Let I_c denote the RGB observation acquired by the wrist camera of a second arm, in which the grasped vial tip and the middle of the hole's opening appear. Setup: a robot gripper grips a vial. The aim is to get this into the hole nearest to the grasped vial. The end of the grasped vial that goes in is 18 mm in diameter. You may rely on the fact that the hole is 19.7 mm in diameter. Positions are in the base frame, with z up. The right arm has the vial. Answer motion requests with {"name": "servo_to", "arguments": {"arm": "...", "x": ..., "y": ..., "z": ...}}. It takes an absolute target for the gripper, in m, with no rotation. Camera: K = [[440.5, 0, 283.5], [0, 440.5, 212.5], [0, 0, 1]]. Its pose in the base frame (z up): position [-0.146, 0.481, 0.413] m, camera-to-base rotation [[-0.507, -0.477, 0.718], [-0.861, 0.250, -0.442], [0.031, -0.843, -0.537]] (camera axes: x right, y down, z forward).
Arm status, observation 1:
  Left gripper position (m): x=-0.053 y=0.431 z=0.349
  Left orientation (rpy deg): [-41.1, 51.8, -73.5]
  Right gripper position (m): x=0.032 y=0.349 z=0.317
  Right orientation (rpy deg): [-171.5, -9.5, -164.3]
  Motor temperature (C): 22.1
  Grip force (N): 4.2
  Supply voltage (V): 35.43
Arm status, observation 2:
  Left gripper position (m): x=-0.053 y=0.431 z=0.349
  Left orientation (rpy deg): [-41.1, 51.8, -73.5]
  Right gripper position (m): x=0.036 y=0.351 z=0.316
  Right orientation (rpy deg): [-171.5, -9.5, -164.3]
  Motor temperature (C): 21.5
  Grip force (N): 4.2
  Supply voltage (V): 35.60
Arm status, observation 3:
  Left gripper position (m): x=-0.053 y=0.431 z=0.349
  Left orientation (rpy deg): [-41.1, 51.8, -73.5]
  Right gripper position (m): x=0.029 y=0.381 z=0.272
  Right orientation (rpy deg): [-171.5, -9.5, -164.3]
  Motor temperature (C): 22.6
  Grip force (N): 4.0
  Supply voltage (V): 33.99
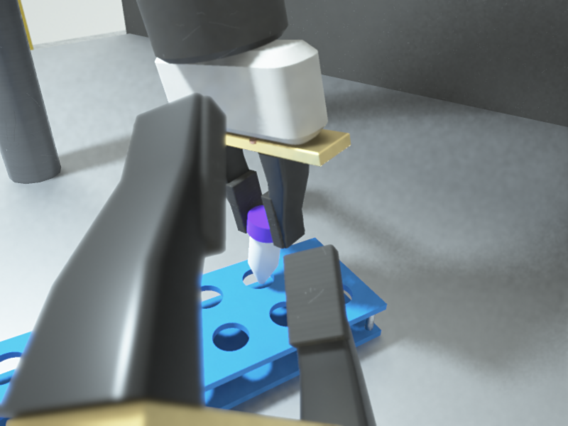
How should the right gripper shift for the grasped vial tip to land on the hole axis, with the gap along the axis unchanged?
{"name": "servo_to", "arguments": {"arm": "right", "x": 0.033, "y": 0.381, "z": 0.272}}

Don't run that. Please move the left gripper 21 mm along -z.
{"name": "servo_to", "arguments": {"arm": "left", "x": -0.053, "y": 0.431, "z": 0.328}}

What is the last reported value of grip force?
4.0 N
